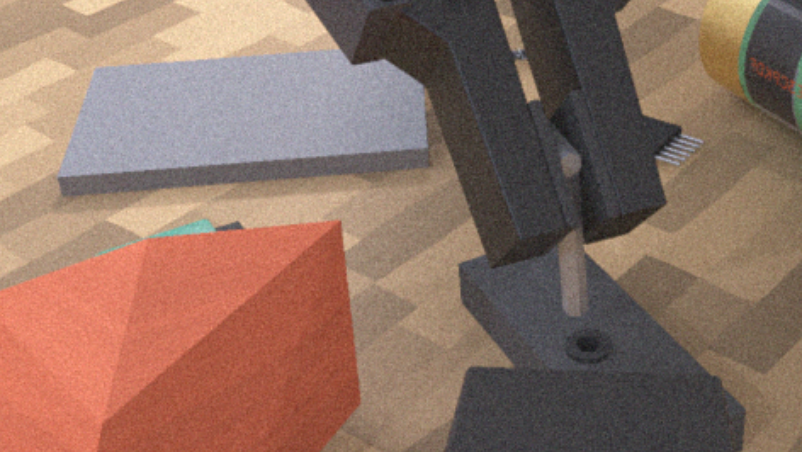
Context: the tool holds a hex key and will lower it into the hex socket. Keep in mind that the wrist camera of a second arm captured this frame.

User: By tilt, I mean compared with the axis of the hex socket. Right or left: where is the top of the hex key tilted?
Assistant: left
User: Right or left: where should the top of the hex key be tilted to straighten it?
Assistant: right
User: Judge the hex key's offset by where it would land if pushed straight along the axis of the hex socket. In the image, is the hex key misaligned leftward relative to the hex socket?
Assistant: Yes
